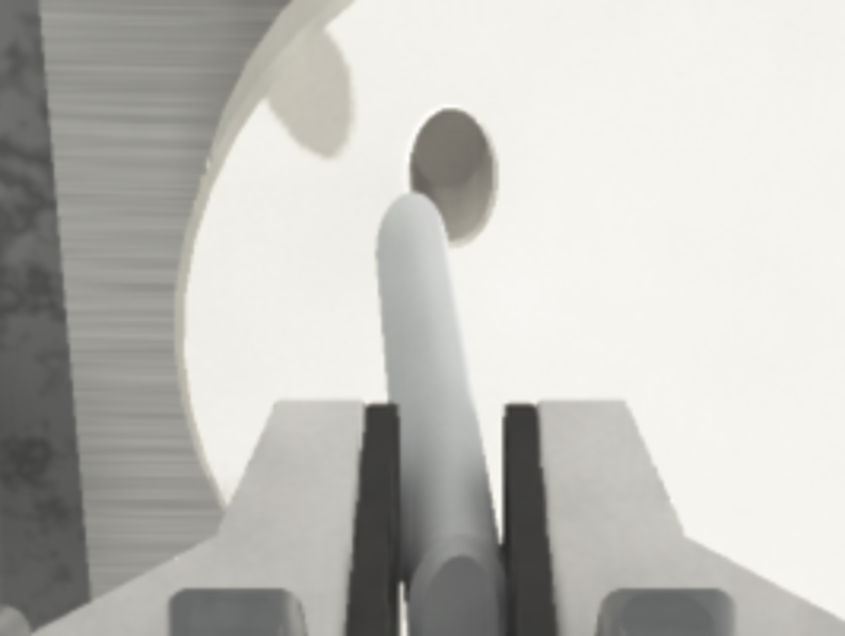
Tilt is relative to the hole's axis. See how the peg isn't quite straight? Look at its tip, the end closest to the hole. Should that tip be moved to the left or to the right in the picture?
Right
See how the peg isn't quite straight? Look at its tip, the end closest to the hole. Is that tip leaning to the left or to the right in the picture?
Left
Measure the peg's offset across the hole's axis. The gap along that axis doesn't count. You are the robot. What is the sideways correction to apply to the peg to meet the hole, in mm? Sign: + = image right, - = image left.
+4 mm
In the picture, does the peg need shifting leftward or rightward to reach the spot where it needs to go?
It needs shifting rightward.
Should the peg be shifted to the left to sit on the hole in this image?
No
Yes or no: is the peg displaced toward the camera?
No
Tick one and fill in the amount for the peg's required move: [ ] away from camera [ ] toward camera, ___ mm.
Toward camera, 4 mm
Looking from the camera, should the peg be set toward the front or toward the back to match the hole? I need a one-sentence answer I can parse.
It should be set toward the front.
